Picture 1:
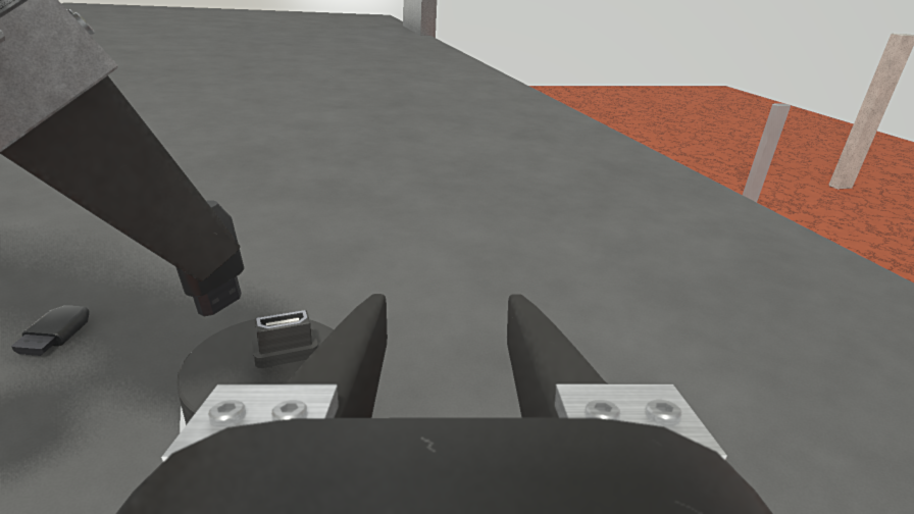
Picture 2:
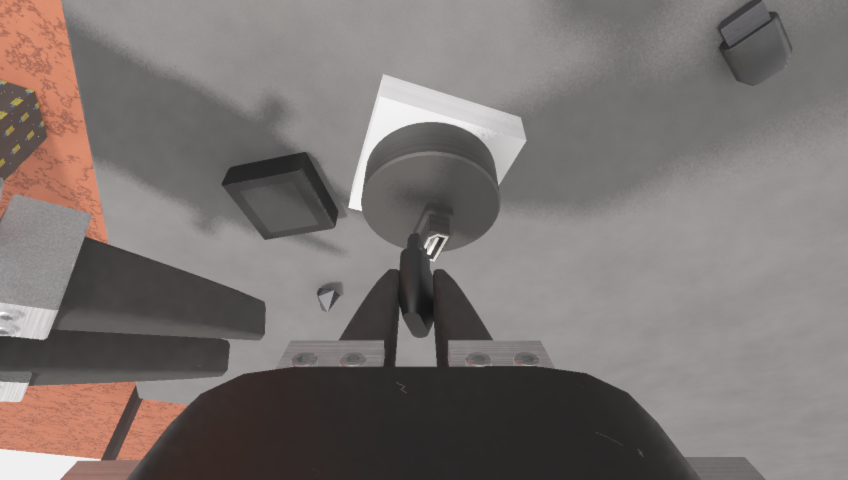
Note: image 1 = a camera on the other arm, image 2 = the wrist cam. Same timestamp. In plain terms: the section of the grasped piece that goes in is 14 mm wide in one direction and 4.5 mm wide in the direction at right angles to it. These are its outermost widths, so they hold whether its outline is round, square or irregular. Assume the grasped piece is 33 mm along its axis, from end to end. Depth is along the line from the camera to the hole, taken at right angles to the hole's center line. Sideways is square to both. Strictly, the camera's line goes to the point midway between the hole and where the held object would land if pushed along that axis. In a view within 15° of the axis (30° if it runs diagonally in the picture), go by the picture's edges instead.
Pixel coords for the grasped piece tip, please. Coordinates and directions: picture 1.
(222,304)
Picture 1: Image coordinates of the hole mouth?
(282,319)
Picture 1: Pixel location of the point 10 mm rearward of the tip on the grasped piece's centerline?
(214,278)
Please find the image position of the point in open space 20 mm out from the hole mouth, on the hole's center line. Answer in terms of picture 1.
(277,271)
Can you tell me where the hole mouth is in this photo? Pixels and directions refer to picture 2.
(433,247)
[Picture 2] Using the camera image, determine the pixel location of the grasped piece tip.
(418,247)
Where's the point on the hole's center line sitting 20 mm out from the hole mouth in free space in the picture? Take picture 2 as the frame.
(433,287)
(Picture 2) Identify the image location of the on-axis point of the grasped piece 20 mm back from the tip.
(416,291)
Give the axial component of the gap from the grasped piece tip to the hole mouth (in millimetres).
17.6
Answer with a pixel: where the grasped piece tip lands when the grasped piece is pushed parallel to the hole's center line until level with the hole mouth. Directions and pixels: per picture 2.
(418,211)
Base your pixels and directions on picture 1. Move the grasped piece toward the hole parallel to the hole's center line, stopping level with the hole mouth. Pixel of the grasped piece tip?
(230,349)
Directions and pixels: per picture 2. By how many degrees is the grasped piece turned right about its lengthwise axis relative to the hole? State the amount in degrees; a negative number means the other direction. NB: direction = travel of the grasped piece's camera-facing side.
-36
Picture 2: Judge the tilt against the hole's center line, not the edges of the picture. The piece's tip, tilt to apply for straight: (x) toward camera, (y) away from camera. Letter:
x
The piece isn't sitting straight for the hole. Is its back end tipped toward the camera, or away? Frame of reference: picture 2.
Toward
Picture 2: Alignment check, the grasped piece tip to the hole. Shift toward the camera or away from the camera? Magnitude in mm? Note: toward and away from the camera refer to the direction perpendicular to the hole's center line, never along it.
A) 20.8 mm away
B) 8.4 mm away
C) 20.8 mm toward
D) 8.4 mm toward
A
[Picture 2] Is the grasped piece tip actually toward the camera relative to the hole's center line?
yes
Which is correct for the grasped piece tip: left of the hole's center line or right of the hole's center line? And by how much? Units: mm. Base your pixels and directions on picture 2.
5.7 mm left
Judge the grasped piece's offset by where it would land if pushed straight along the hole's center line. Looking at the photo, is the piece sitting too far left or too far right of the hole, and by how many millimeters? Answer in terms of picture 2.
Too far left, 5.7 mm
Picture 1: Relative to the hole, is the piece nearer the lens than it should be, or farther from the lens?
Nearer
